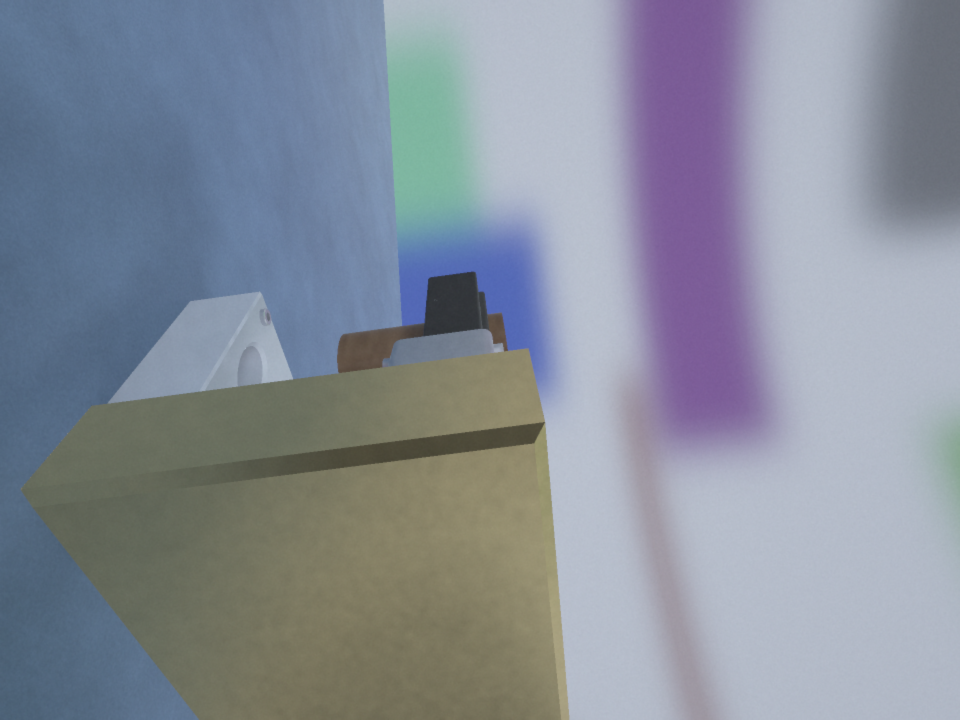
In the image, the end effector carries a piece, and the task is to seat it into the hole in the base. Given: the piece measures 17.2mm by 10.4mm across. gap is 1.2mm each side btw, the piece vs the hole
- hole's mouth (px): (253, 374)
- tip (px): (344, 357)
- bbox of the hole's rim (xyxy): [239, 345, 266, 404]
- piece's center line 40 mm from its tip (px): (496, 336)
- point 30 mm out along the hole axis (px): (367, 358)
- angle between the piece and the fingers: 90°
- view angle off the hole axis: 67°
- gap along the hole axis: 24 mm
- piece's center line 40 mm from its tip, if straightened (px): (496, 337)
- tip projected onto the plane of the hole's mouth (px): (253, 370)
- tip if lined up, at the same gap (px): (344, 361)
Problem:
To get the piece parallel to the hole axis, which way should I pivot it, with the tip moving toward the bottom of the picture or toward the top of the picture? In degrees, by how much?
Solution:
0°
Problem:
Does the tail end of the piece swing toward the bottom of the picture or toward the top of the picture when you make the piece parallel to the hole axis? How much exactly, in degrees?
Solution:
0°
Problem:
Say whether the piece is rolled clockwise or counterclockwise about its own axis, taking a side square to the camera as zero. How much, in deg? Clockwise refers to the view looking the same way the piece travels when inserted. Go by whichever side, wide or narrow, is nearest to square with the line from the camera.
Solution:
counterclockwise, 31°
